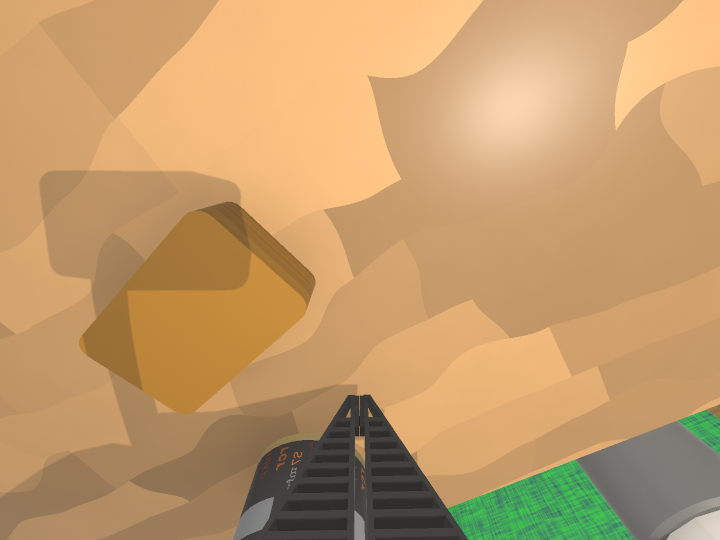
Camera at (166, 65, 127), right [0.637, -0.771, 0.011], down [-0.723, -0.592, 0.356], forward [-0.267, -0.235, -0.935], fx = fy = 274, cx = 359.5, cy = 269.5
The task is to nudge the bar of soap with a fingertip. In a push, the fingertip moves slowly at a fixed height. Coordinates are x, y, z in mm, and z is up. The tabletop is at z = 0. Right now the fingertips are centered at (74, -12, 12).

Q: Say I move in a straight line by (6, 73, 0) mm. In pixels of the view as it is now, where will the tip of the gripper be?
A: (249, 319)

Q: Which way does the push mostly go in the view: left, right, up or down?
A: left

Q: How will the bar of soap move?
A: It slides, and turns counterclockwise by about 5° (seen from above).

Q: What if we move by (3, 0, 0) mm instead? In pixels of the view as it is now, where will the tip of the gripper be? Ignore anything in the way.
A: (362, 396)

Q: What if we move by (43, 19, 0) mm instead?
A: (385, 329)
